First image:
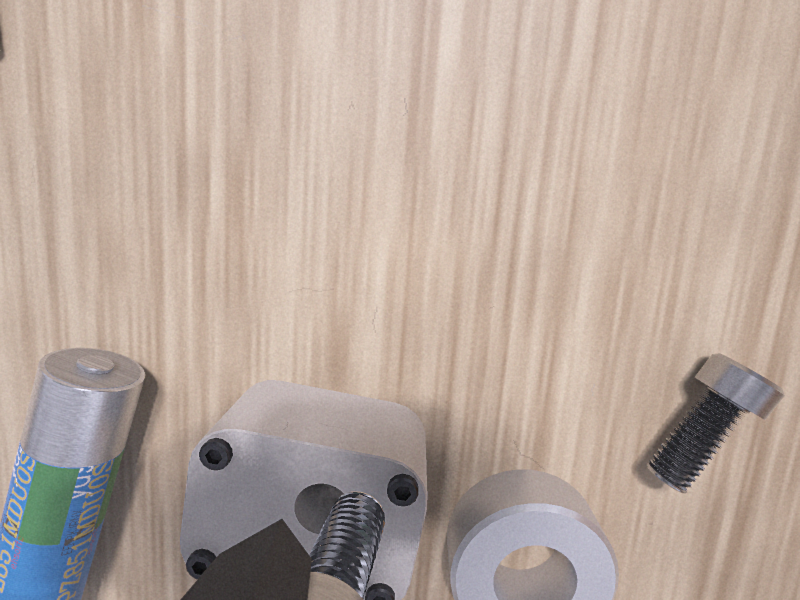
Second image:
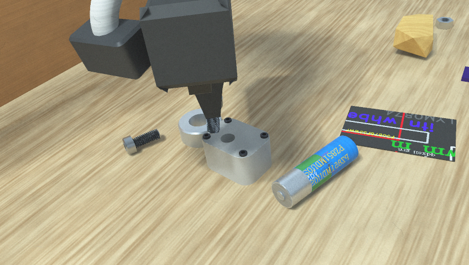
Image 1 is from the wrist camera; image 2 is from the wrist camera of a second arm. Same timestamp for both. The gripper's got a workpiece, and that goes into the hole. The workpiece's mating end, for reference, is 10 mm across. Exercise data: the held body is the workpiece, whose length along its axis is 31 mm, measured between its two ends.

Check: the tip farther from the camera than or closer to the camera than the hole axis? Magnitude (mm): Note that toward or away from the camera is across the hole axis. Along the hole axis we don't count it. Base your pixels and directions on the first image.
6.8 mm closer

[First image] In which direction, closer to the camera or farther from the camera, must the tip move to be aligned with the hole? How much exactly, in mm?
6.8 mm farther

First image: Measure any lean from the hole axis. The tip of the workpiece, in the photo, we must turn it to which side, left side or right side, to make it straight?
left

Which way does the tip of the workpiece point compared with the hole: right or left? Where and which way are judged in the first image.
Right
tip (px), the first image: x=358, y=514
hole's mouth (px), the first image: x=322, y=509
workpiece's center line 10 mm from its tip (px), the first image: x=344, y=553
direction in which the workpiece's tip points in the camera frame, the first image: [0.15, -0.19, 0.97]
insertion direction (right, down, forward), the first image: [0.04, -0.19, 0.98]
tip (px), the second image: x=213, y=130
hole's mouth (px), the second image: x=227, y=138
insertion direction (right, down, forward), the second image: [0.11, 0.79, 0.60]
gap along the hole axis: 8.6 mm
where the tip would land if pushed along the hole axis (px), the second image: x=215, y=139
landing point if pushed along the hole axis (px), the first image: x=364, y=487
